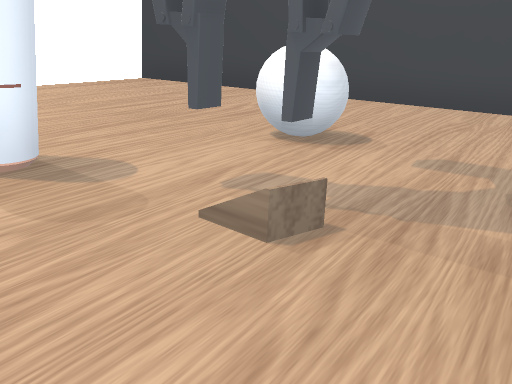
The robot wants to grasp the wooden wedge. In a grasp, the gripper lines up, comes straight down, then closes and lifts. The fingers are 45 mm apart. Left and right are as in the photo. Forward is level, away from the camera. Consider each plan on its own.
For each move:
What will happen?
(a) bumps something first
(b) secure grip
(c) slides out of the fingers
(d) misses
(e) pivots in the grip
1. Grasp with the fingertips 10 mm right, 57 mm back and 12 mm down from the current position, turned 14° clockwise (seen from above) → d
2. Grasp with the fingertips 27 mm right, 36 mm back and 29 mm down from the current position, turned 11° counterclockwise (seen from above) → c
